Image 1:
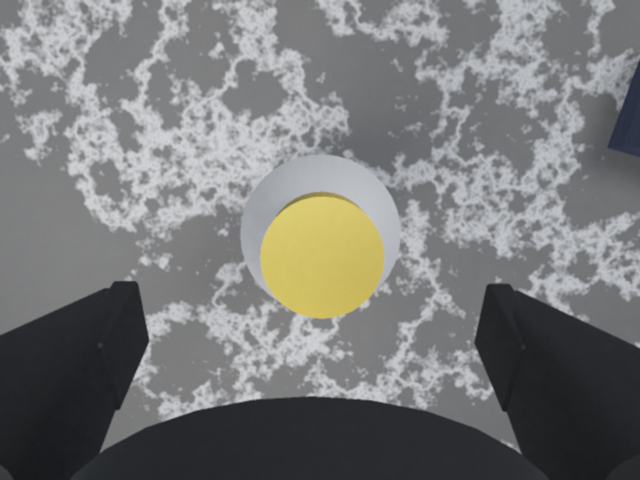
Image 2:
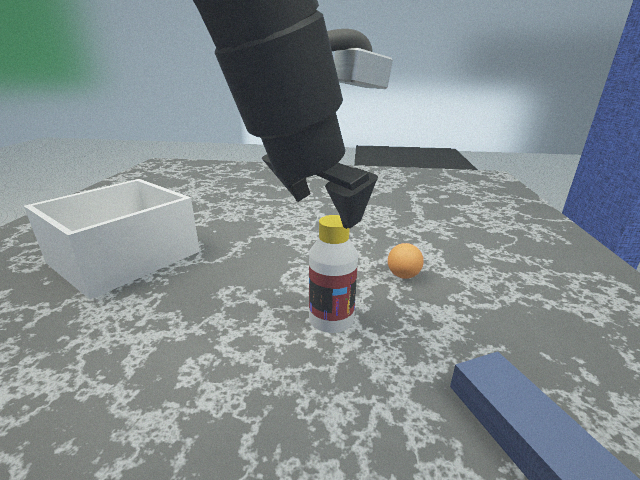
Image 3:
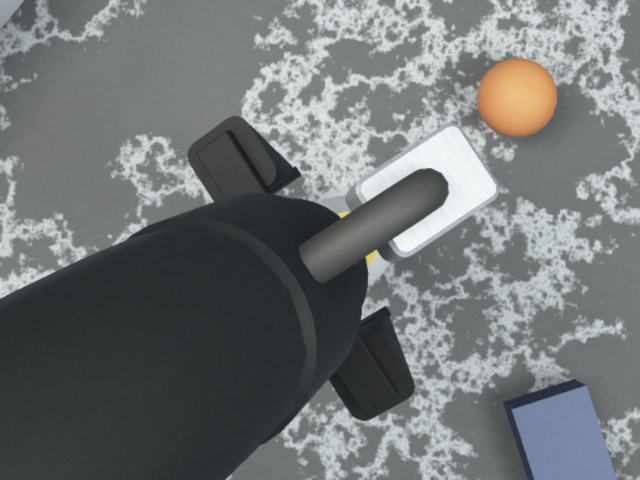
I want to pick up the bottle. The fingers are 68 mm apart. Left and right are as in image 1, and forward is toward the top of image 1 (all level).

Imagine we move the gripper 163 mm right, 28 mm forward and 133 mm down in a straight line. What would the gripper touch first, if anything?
The bottle
